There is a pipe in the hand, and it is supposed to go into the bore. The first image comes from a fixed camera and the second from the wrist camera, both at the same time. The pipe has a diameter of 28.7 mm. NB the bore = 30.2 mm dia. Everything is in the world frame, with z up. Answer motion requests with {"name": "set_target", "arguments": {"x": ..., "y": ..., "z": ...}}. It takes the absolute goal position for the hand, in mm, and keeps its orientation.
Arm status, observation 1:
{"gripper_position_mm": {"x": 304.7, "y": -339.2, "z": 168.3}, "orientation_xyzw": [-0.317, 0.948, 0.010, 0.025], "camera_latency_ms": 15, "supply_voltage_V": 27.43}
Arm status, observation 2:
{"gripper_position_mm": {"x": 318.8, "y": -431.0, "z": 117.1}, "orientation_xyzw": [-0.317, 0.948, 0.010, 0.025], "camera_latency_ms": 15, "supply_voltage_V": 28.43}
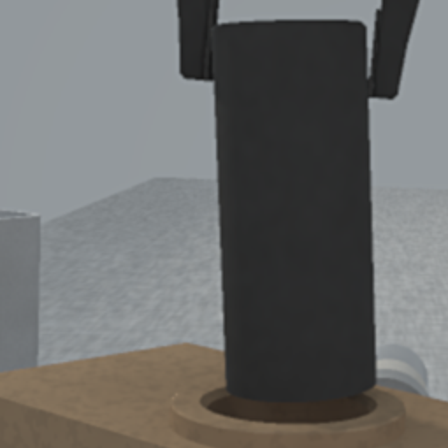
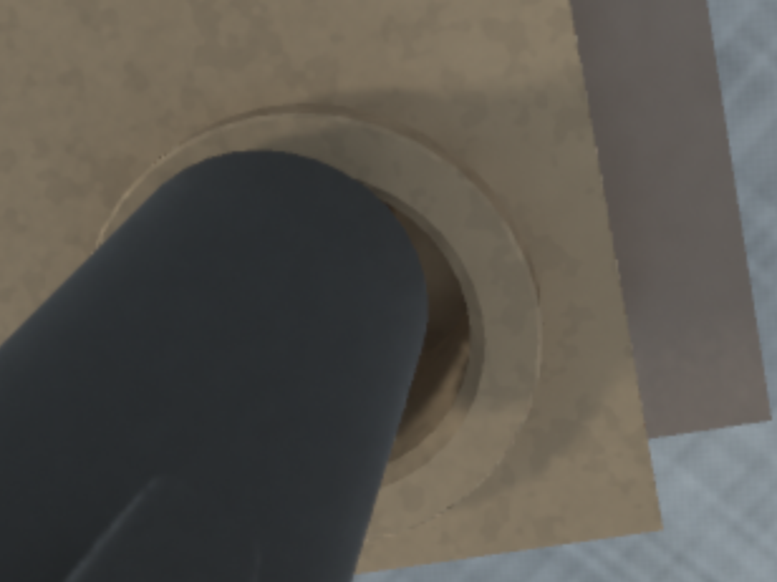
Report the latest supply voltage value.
28.43 V

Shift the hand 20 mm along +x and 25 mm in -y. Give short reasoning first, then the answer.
Now at {"x": 318.8, "y": -431.0, "z": 117.1}
Move by {"x": 20.0, "y": -25.0, "z": 0.0}
x: 318.8 + 20.0 = 338.8
y: -431.0 - 25.0 = -456.0
z: 117.1 + 0.0 = 117.1
So: {"name": "set_target", "arguments": {"x": 338.8, "y": -456.0, "z": 117.1}}

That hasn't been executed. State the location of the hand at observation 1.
{"x": 304.7, "y": -339.2, "z": 168.3}
